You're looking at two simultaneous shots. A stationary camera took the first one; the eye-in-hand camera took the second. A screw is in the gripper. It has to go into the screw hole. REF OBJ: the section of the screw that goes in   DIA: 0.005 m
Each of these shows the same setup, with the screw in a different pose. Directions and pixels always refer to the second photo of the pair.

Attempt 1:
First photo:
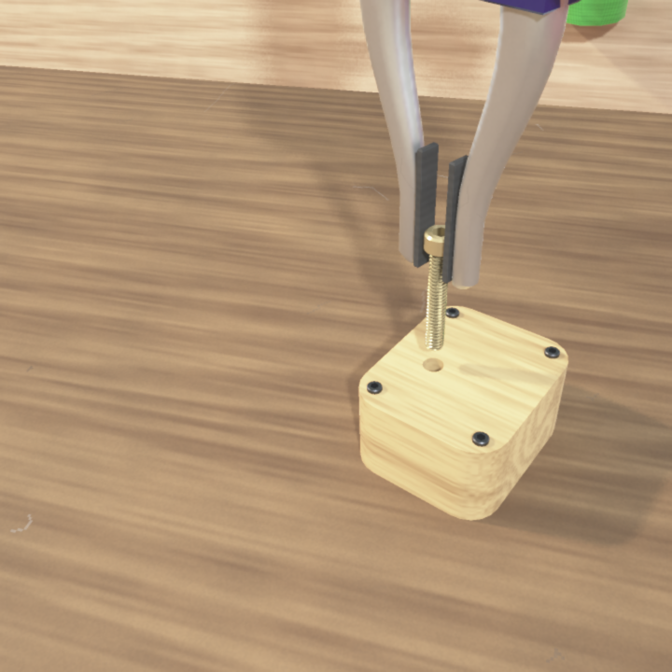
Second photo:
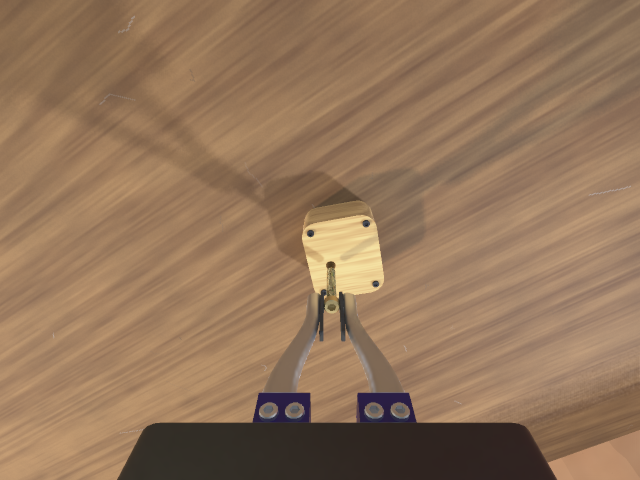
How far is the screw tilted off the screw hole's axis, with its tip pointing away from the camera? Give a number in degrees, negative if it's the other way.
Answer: 0.0

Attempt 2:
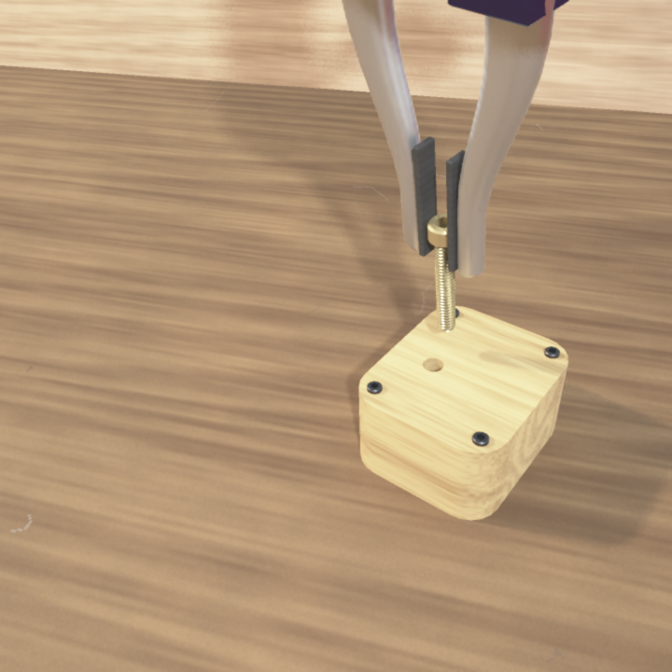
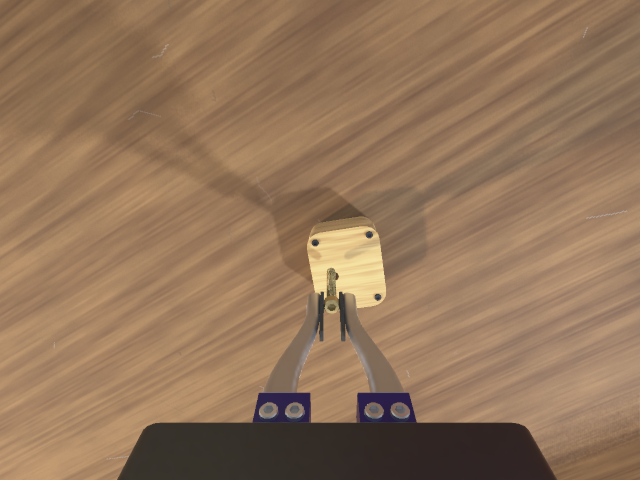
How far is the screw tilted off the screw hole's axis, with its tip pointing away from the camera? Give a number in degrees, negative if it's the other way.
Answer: -8.2

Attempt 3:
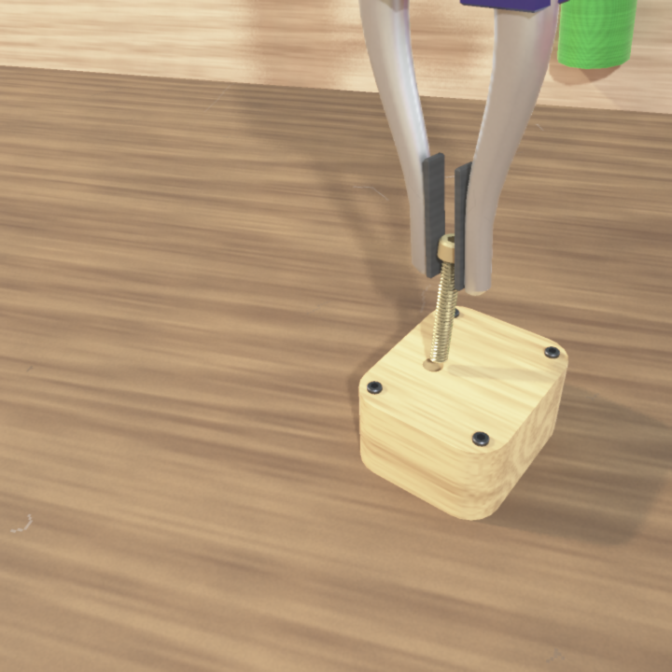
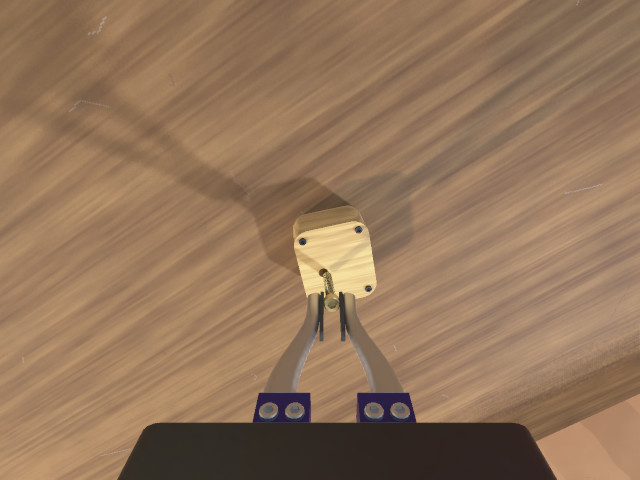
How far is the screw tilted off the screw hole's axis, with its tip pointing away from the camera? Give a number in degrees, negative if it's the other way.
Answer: 7.8

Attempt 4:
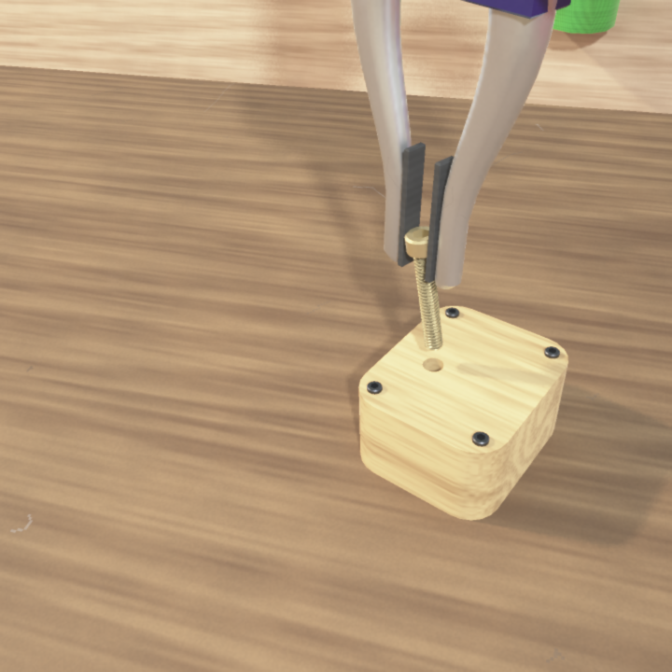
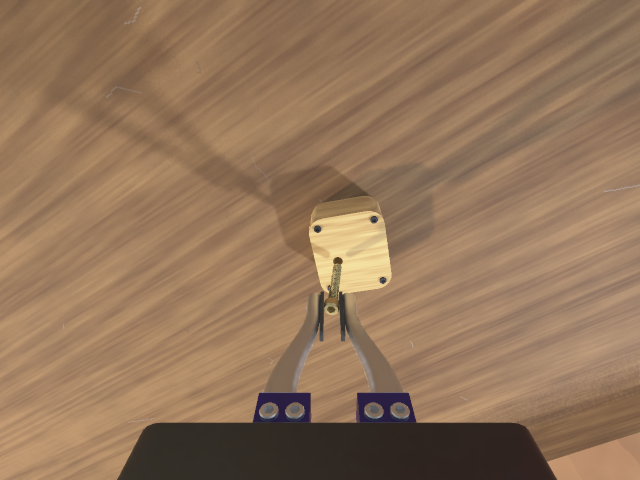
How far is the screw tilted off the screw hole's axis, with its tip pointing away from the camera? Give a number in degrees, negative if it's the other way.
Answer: -5.6

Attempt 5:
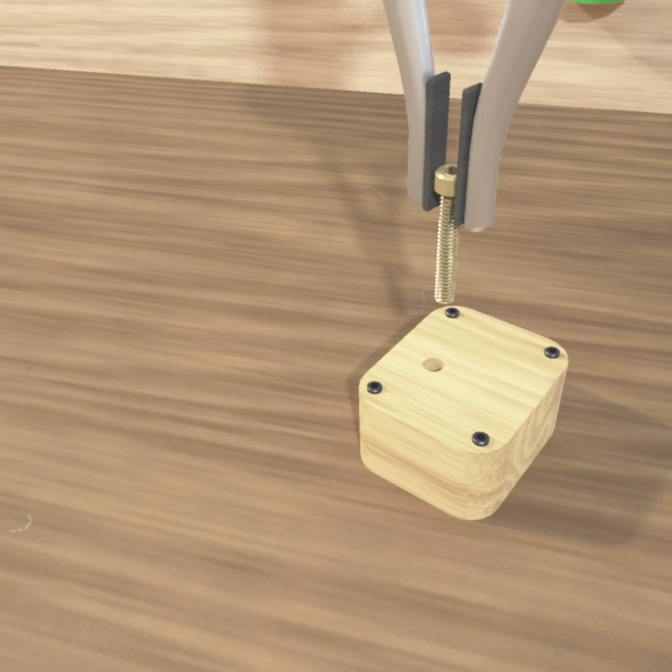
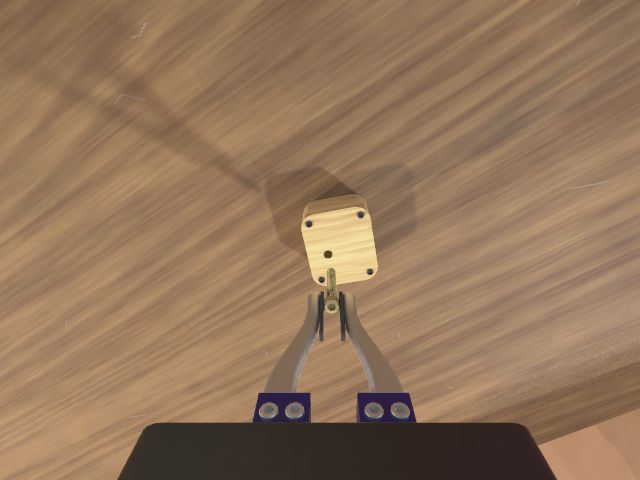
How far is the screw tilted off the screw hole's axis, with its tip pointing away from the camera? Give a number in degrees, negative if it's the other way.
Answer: 0.4
